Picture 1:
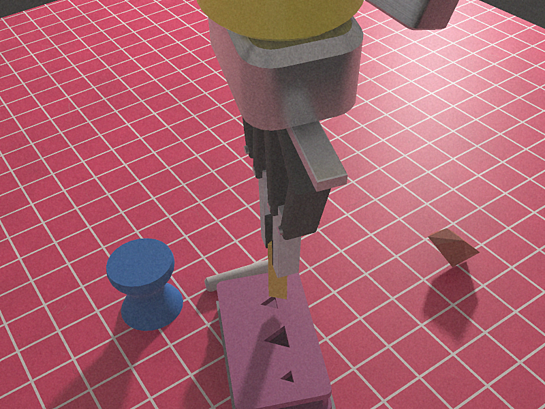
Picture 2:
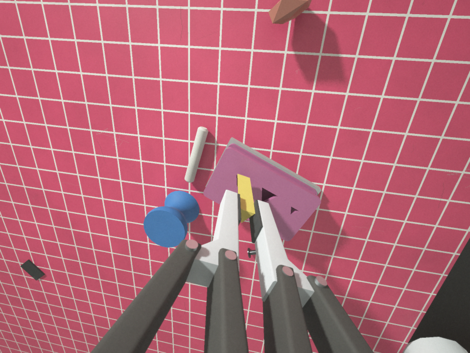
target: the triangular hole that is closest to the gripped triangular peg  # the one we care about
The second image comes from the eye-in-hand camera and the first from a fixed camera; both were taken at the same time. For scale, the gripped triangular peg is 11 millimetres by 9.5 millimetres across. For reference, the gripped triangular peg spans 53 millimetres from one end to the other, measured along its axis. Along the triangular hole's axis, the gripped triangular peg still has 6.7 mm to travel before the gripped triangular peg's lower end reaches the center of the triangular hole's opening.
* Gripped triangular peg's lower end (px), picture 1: (278, 293)
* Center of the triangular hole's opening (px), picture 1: (271, 302)
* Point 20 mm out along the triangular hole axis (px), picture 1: (268, 280)
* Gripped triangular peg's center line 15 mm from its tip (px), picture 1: (278, 279)
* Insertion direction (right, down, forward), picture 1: [0.07, 0.75, 0.66]
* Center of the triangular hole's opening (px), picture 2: (240, 180)
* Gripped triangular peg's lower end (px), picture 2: (242, 178)
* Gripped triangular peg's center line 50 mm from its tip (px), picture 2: (244, 212)
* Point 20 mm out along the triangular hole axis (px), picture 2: (237, 190)
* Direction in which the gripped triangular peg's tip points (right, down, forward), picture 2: [0.00, -0.40, 0.92]
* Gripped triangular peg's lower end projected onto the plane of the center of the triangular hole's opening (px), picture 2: (243, 176)
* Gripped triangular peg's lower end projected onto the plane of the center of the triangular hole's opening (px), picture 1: (279, 300)

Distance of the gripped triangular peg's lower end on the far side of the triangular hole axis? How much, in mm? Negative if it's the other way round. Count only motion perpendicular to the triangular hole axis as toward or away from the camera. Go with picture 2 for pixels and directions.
-5

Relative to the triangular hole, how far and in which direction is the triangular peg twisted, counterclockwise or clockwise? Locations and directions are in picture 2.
It's twisted 7° counterclockwise.

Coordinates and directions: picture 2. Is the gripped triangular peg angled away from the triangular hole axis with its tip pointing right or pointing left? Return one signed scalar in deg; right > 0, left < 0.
-10

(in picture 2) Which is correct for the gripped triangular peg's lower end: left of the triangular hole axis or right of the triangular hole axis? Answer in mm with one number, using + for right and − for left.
1
